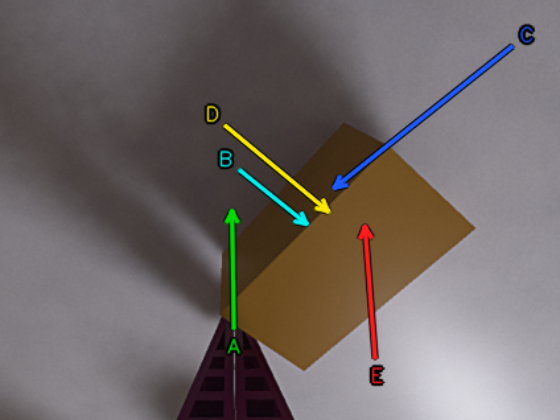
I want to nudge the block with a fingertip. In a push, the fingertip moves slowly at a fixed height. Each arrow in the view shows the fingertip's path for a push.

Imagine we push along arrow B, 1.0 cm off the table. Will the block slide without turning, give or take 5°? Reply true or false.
true
